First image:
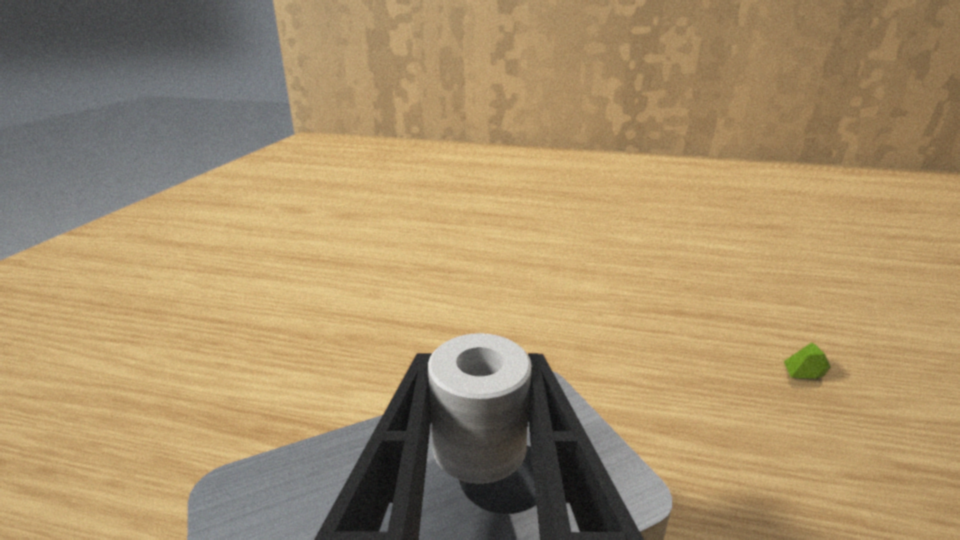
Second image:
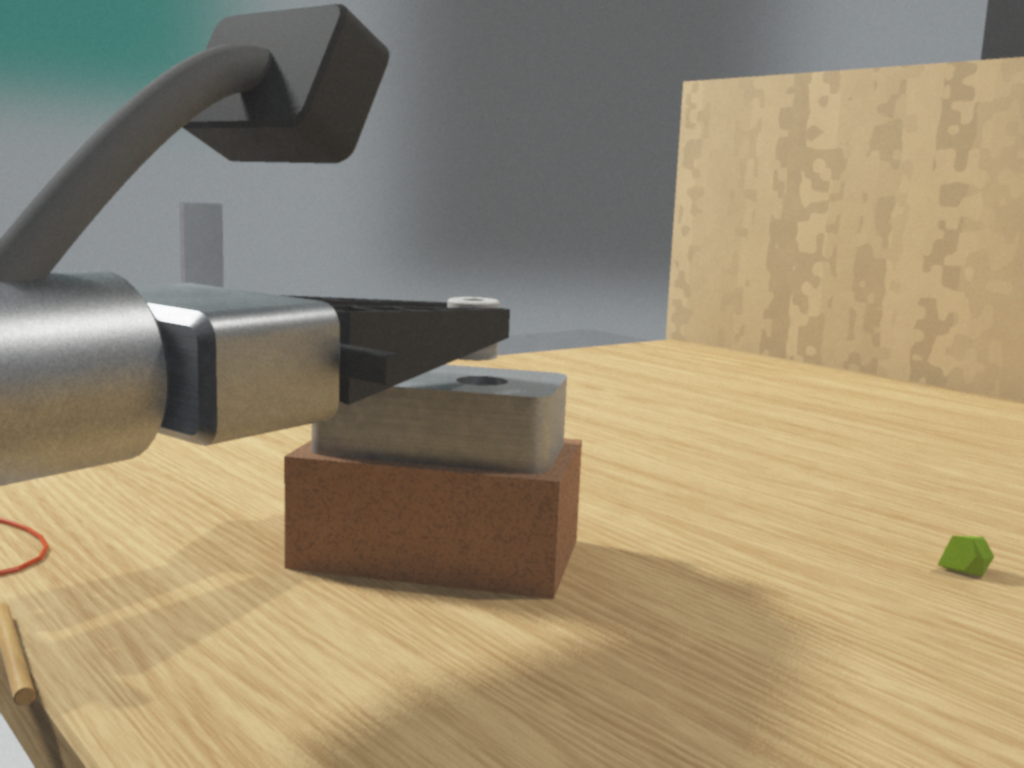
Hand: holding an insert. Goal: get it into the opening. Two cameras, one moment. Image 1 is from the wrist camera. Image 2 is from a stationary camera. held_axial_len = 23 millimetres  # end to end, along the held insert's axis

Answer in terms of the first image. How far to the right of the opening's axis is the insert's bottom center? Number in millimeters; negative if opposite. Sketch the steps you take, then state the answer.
Bottom at (479, 444), opening at (504, 473)
Gap along the axis ≈ 9.1 mm
Pushed straight in, it lands at (479, 474)
Its miss has a component of 25.1 px to the left
Scale that way ≈ 4.38 px/mm
Offset = 25.1 / 4.38 = 5.7 mm
So: -5.7
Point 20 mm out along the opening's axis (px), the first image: (506, 407)
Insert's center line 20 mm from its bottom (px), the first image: (479, 372)
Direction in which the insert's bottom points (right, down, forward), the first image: [0.00, 0.89, 0.46]
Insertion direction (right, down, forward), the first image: [0.00, 0.89, 0.46]
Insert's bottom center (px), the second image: (471, 356)
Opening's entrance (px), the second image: (482, 380)
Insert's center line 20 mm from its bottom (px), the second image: (473, 307)
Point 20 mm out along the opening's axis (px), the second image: (483, 331)
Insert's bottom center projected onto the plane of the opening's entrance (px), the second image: (471, 378)
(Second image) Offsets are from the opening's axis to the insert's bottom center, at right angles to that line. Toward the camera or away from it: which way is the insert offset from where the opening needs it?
Away
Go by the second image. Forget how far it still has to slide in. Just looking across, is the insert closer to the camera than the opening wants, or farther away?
farther away
